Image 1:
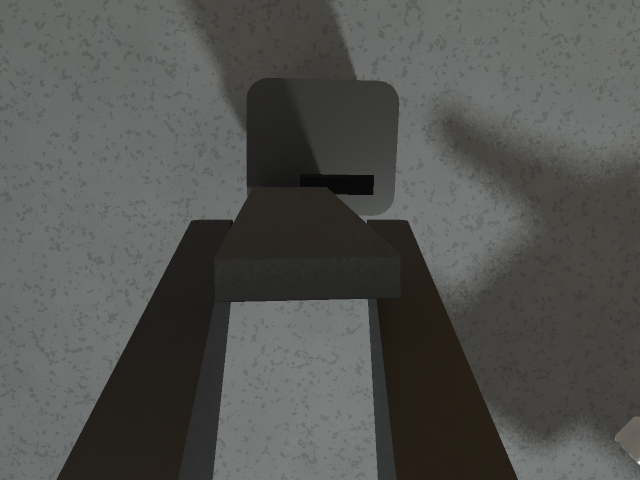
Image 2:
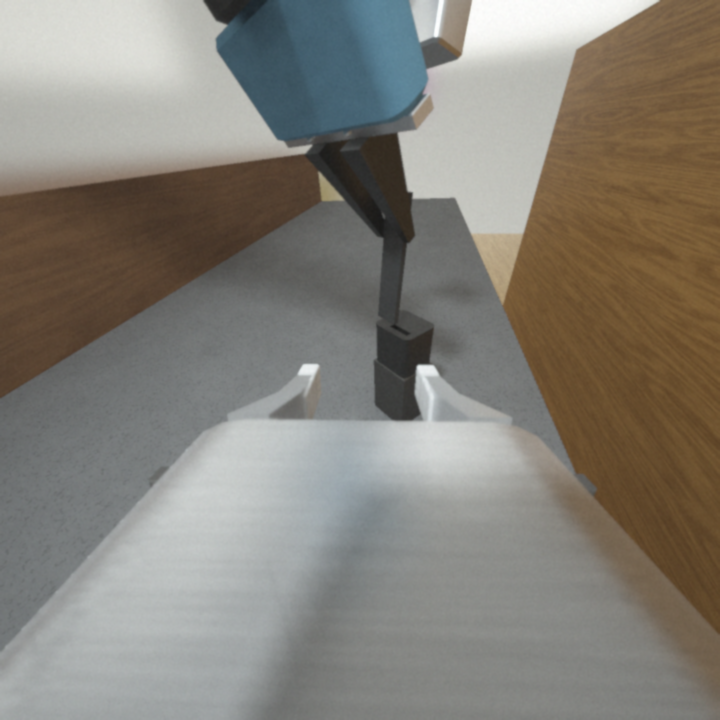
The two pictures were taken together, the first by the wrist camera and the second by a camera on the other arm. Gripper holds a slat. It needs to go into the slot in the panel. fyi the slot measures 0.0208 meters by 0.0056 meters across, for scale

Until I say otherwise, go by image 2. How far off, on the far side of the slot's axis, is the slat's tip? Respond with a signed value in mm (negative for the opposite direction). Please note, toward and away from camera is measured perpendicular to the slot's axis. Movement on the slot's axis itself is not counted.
7.5
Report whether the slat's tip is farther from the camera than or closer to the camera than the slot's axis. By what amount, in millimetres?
7.5 mm farther
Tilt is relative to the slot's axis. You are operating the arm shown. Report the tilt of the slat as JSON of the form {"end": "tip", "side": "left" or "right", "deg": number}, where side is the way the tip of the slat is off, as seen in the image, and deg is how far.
{"end": "tip", "side": "left", "deg": 4}
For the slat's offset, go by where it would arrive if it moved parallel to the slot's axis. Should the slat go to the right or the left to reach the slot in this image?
The right
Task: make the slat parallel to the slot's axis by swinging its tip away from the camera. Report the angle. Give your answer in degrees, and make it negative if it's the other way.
1
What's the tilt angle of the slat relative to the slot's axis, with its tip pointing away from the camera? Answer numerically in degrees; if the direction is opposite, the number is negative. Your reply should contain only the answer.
-1
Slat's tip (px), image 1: (289, 196)
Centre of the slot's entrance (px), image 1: (336, 184)
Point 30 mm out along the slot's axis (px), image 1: (345, 202)
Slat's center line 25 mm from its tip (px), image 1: (292, 206)
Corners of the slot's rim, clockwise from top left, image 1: (300, 173), (374, 175), (373, 195), (299, 193)
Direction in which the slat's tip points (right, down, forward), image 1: [-0.07, -0.16, 0.98]
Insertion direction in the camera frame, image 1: [-0.04, -0.22, 0.97]
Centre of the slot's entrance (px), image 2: (400, 329)
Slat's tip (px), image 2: (387, 319)
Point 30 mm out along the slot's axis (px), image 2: (401, 297)
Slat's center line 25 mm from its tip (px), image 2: (390, 292)
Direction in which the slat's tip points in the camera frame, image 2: [-0.02, 0.80, 0.61]
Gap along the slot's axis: 5.8 mm
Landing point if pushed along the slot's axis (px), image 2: (387, 325)
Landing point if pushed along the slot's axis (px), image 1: (290, 192)
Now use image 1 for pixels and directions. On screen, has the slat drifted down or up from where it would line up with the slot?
Down
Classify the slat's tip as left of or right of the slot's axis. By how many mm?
13.1 mm left
